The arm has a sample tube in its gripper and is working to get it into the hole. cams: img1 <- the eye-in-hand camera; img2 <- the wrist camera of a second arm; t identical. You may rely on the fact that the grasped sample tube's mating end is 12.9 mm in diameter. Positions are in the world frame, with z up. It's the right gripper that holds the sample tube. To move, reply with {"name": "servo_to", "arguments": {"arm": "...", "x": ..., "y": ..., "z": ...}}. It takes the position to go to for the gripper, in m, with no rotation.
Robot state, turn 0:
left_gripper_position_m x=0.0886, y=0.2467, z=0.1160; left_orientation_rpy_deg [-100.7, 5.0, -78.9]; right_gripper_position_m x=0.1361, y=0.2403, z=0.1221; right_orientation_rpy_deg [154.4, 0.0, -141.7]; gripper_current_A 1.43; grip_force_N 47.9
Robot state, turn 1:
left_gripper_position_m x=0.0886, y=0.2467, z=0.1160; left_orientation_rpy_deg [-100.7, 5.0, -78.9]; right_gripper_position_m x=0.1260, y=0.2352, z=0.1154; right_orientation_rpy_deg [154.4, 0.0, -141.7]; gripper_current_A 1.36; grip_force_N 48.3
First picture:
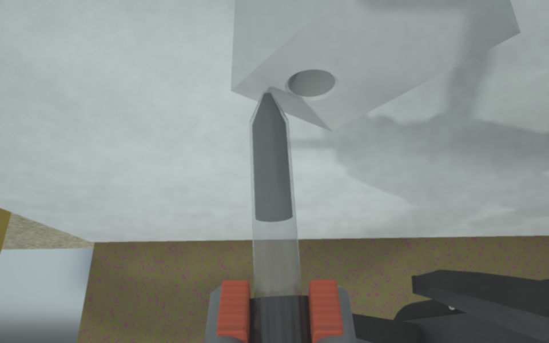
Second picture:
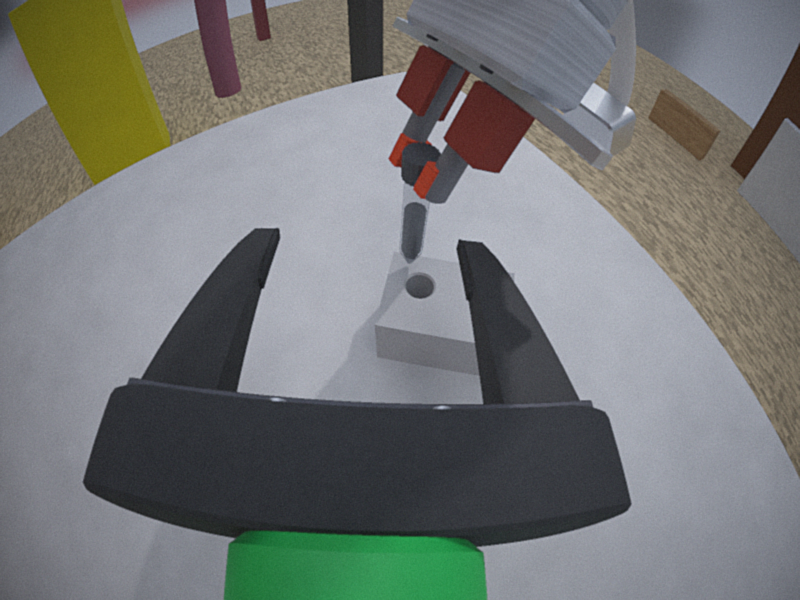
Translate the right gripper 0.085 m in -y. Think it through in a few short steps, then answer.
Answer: Now at x=0.1260, y=0.2352, z=0.1154
Move by x=0.0000, y=-0.0850, z=0.0000
x: 0.1260 + 0.0000 = 0.1260
y: 0.2352 - 0.0850 = 0.1502
z: 0.1154 + 0.0000 = 0.1154
=> {"name": "servo_to", "arguments": {"arm": "right", "x": 0.1260, "y": 0.1502, "z": 0.1154}}
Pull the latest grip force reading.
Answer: 48.3 N
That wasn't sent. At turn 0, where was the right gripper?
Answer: x=0.1361, y=0.2403, z=0.1221
